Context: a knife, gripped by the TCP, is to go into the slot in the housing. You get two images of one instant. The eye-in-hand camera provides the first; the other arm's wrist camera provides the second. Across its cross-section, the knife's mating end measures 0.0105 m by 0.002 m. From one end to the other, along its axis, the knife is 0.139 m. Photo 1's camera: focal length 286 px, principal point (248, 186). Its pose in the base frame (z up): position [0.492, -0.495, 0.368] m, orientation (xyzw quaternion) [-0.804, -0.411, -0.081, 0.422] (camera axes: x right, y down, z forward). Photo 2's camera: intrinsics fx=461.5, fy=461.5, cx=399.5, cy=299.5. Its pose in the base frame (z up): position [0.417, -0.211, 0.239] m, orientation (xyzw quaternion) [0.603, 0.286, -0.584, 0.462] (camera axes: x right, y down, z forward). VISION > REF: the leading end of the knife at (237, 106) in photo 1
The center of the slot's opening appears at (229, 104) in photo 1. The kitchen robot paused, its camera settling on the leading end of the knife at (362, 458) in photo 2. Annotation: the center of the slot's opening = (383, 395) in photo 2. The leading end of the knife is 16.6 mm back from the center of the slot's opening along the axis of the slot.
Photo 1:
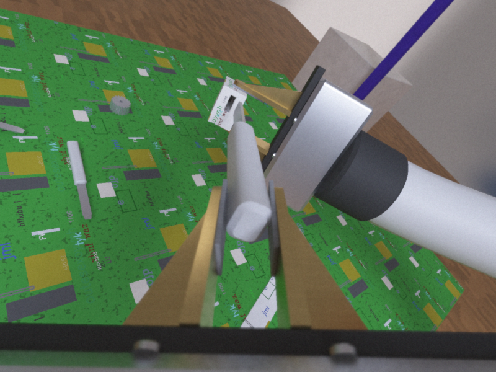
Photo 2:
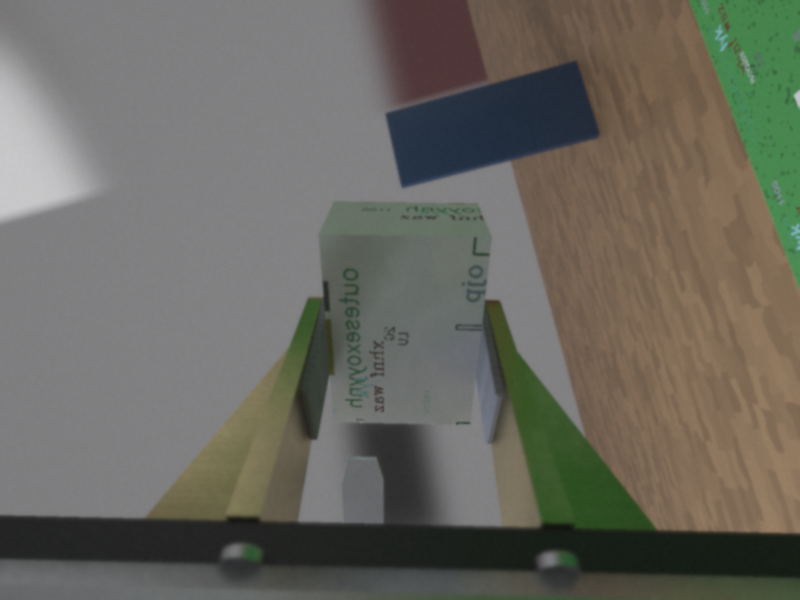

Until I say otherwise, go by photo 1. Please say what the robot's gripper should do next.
Tilt the knife's rear end 2° to the left, pivoting on its tip. Shift the knife 6 mm to the left and 3 mm toward the bottom of the picture. Then guide it straight in.

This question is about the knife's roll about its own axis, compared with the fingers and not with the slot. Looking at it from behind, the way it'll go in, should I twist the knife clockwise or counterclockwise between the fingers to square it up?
counterclockwise
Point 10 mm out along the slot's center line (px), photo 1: (229, 107)
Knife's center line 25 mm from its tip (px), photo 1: (238, 116)
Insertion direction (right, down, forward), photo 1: [-0.02, -0.49, 0.87]
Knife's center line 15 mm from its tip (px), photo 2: (363, 500)
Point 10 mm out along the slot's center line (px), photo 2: (383, 426)
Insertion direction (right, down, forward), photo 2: [0.01, -0.87, -0.49]
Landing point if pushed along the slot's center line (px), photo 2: (360, 407)
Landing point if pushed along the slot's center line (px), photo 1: (237, 100)

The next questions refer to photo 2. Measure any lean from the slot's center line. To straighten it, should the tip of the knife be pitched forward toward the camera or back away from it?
The tip should be pitched forward toward the camera.

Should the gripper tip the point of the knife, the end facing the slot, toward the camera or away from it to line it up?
Toward the camera
